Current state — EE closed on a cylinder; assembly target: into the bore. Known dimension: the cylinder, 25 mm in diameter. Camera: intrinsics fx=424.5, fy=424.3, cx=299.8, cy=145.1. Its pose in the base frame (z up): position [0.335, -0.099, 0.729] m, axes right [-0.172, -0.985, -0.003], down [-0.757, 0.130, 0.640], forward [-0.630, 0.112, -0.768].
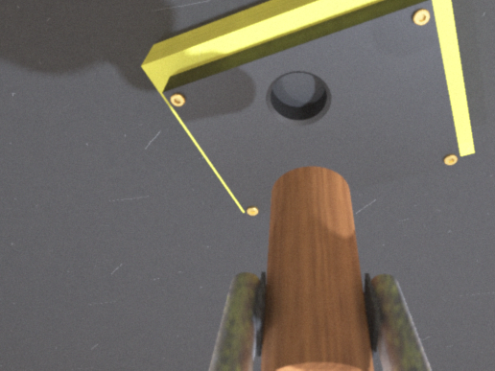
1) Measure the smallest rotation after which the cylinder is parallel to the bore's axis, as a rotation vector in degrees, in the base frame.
[-1, 0, 0]

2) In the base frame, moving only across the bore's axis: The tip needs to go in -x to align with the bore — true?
Yes

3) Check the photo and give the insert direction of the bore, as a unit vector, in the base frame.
[0.00, 0.00, -1.00]

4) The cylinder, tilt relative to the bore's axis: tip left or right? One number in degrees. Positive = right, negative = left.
-1

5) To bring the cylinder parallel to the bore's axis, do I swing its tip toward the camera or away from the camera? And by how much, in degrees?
0°

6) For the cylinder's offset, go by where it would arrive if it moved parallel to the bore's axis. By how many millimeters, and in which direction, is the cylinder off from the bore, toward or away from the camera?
13.3 mm toward the camera

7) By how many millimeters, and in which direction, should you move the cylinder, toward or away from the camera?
13.3 mm away from the camera

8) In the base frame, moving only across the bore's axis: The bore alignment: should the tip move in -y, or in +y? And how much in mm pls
6.5 mm +y

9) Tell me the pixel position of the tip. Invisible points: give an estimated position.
[310, 195]

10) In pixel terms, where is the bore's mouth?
[298, 99]

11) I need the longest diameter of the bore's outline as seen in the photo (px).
57

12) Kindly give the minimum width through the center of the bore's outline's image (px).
48

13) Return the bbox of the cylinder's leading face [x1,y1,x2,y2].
[271, 166, 349, 220]

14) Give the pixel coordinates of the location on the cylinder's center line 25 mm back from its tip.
[313, 261]

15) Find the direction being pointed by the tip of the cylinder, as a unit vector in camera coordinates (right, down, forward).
[-0.01, -0.64, 0.77]

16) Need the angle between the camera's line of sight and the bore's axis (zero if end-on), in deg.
34

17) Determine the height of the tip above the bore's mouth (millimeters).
74.5

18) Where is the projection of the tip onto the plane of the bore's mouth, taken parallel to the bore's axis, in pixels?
[307, 75]

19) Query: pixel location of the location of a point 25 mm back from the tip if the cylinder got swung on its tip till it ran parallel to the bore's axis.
[312, 261]
